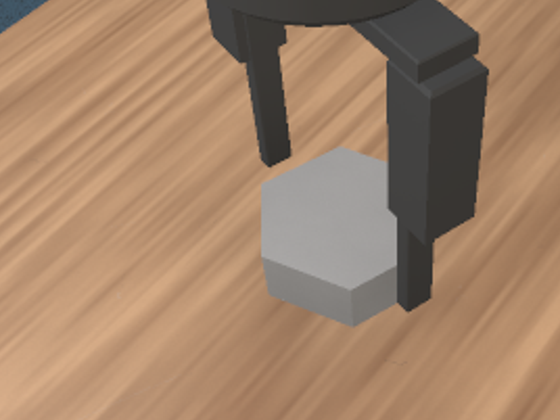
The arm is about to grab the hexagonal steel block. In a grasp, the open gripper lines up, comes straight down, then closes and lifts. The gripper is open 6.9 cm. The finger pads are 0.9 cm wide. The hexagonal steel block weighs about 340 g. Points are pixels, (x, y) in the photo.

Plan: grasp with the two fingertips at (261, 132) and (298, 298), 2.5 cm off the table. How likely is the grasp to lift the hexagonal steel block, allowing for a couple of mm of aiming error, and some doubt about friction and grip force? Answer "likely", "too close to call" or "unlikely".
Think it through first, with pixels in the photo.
Way in: clear.
Between the pads: nothing. They close 0.7 cm short of it.
Answer: unlikely
